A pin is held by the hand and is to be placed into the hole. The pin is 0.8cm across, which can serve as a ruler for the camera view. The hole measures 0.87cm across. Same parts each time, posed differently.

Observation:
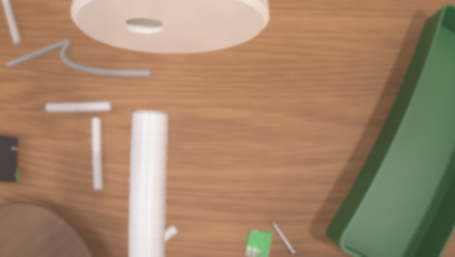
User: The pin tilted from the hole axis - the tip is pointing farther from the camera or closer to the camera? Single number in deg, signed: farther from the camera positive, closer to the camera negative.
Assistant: -1
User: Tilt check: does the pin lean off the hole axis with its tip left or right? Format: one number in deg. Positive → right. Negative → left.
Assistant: +2
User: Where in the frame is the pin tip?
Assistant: (150, 112)

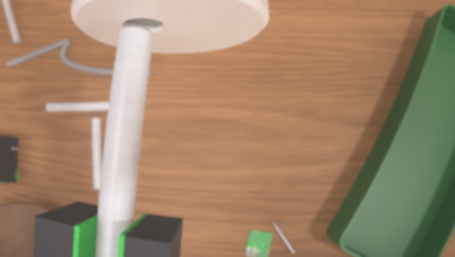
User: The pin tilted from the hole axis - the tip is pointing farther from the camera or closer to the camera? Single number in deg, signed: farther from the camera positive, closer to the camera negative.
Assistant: -1
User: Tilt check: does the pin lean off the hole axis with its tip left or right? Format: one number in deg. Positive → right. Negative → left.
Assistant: +5
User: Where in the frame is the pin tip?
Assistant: (137, 30)

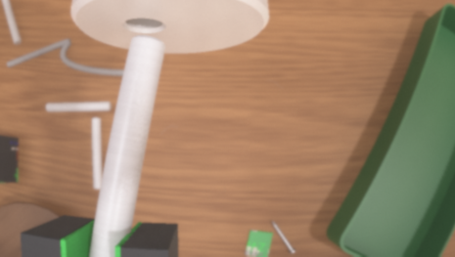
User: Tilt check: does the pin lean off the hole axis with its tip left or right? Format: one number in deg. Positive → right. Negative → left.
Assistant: +10
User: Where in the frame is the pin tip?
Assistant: (149, 40)

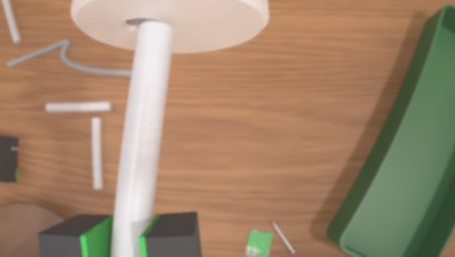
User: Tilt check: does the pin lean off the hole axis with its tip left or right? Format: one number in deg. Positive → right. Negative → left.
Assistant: +6
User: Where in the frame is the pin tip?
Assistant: (157, 25)

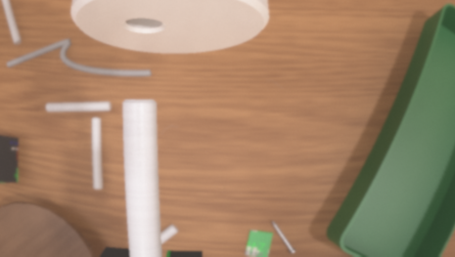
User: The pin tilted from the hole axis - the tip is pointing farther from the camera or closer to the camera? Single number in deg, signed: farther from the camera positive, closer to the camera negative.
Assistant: -9
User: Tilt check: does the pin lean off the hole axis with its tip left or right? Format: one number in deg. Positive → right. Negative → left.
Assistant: -2
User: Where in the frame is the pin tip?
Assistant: (139, 99)

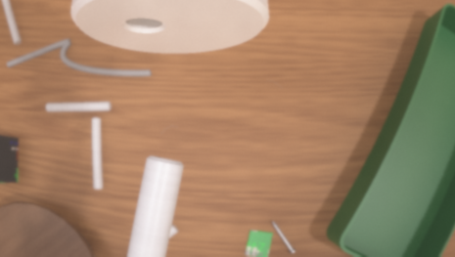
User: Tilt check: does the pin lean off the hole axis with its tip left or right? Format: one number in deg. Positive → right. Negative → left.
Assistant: +12
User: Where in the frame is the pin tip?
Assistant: (165, 159)

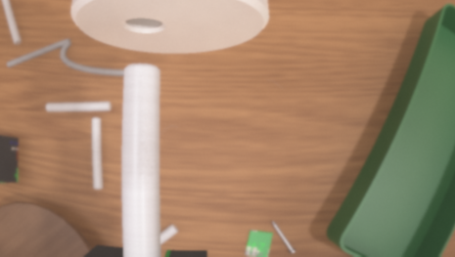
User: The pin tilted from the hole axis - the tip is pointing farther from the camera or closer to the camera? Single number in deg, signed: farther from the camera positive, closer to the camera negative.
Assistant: 0
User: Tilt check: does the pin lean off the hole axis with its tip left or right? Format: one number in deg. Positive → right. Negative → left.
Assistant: 0
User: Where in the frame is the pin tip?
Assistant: (142, 67)

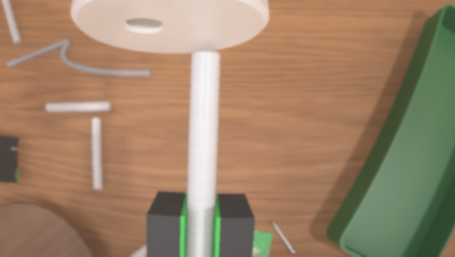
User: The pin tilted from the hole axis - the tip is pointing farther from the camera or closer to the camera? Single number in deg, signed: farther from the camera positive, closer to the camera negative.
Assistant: -9
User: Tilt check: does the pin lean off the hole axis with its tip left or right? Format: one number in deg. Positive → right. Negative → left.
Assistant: +2
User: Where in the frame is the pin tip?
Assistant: (206, 52)
